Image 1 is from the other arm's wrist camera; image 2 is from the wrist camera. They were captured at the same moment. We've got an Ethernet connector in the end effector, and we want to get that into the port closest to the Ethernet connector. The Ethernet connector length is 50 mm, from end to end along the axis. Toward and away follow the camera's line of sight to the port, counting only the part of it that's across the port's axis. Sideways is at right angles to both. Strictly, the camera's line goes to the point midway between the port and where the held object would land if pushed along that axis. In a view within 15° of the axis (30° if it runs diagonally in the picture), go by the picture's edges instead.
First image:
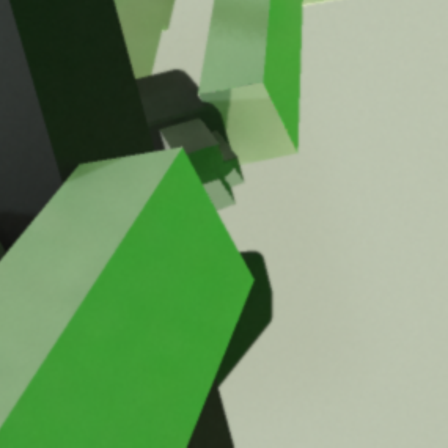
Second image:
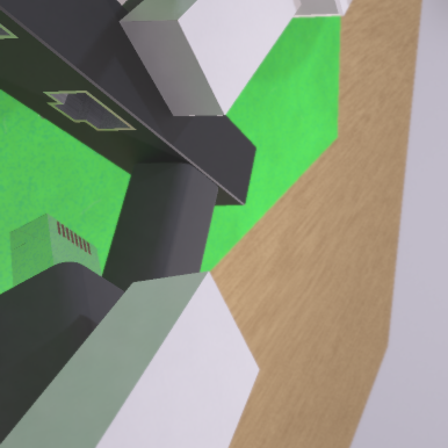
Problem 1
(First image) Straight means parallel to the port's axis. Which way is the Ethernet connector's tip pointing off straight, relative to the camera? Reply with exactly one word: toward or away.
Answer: toward

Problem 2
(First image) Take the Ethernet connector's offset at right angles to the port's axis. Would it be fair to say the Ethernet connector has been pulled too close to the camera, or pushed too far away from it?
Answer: pulled

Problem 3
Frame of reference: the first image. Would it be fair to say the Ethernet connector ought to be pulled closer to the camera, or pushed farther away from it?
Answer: pushed

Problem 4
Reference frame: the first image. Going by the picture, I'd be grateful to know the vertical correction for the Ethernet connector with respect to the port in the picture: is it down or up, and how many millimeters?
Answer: Up, 6.3 mm

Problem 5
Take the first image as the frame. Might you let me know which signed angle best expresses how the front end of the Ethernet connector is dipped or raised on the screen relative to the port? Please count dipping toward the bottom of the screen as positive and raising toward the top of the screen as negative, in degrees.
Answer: +24°

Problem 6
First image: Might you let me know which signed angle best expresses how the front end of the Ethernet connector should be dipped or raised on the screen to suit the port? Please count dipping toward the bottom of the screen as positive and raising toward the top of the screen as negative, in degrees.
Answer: -24°

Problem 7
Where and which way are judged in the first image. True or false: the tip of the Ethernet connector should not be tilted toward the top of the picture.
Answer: False
